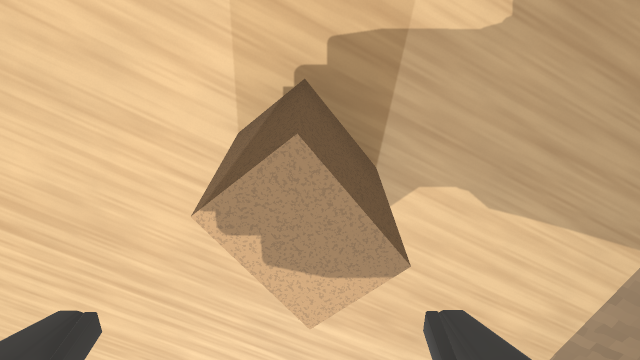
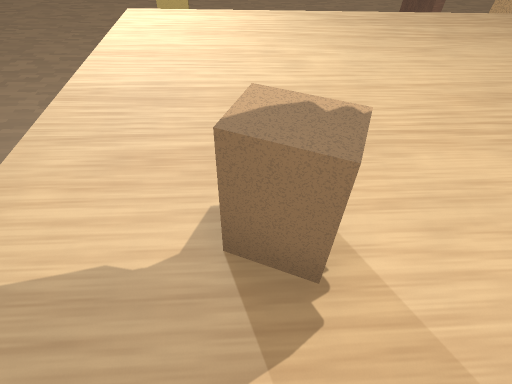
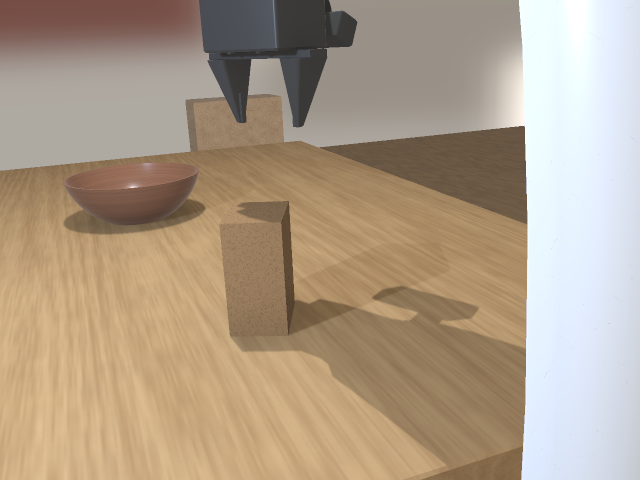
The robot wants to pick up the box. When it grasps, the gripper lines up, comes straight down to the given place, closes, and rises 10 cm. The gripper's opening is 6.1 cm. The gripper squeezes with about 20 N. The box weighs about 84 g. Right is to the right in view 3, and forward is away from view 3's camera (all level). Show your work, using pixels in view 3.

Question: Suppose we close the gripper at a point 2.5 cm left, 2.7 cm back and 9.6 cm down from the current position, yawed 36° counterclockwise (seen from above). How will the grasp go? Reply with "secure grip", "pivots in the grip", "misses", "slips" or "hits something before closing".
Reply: Open fingertips: (209, 242) and (279, 242)
Their height above the table: 7.4 cm
Way in: a finger hits the box at (280, 212).
Answer: hits something before closing
